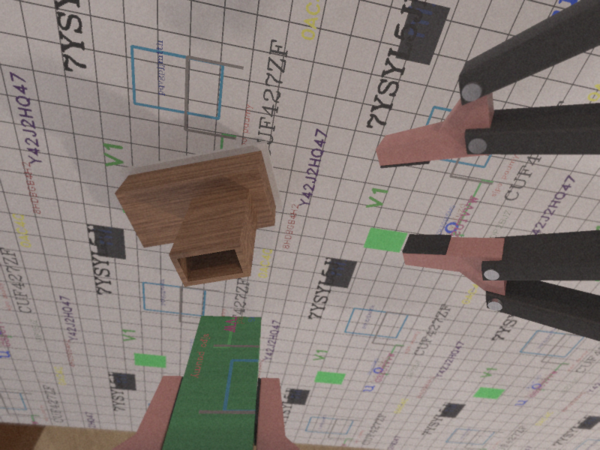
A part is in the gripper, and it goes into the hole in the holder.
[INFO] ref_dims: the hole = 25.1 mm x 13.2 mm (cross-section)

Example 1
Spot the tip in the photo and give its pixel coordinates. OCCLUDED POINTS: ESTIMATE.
(231, 326)
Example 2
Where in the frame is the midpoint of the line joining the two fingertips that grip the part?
(222, 388)
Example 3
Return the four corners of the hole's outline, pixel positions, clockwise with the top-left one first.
(176, 258), (234, 249), (243, 272), (187, 281)
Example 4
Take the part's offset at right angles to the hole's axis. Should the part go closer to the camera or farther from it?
Closer
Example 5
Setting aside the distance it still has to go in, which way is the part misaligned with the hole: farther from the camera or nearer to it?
Farther
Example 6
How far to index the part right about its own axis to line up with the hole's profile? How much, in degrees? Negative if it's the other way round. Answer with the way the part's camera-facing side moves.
-15
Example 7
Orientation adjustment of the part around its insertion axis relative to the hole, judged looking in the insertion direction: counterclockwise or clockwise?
counterclockwise
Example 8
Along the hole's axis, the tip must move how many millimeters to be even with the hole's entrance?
22 mm
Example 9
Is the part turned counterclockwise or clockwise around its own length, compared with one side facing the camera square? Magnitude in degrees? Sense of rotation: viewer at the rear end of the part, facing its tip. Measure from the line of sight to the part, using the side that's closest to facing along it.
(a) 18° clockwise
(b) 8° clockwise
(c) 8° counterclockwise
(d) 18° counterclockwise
c
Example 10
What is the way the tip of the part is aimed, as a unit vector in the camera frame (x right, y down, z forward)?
[-0.05, -0.43, 0.90]
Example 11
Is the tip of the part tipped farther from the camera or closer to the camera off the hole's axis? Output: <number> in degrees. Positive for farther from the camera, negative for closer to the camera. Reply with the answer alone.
9
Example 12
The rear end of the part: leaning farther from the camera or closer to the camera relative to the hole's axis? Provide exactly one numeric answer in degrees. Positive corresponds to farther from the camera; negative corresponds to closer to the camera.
-9
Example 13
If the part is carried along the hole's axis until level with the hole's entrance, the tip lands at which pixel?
(237, 288)
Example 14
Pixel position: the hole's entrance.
(210, 265)
